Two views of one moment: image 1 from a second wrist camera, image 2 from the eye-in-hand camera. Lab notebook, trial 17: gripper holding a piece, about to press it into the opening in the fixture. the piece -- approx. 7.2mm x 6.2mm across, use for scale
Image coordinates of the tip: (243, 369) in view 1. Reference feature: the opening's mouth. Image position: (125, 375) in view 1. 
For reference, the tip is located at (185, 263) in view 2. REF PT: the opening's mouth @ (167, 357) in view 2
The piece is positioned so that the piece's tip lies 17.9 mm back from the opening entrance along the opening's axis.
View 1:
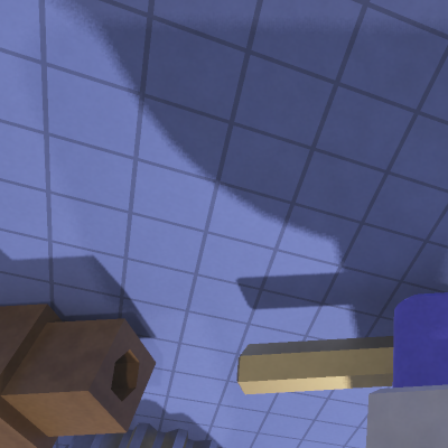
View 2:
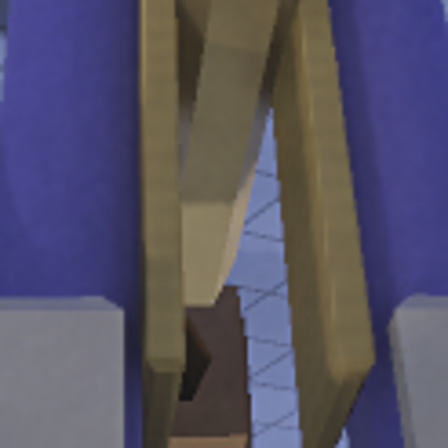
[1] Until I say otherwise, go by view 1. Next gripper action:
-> It's lined up and straight, so slide it straight in.
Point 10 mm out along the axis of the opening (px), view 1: (191, 371)
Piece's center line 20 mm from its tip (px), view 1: (375, 361)
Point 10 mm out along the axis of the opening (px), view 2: (176, 307)
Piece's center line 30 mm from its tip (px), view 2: (225, 41)
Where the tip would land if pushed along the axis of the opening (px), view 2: (169, 357)
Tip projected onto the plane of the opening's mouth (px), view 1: (126, 375)
